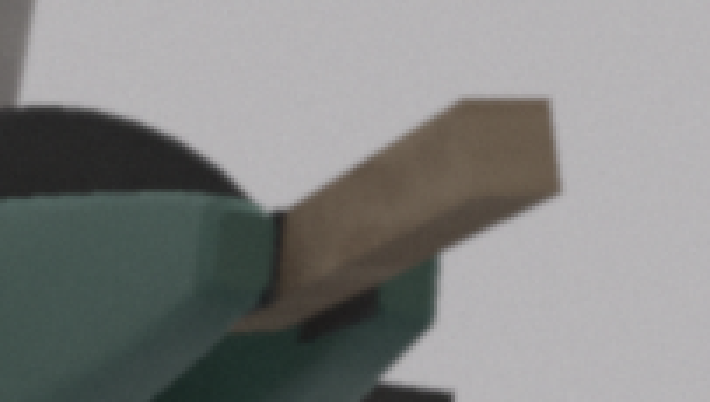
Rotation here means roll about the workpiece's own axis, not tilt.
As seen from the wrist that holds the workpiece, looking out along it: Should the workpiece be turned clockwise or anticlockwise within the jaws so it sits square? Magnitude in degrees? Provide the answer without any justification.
anticlockwise, 11°
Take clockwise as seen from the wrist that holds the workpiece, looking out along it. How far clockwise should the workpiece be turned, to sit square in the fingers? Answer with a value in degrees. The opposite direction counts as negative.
-11
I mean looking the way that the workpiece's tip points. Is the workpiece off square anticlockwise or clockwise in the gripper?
clockwise
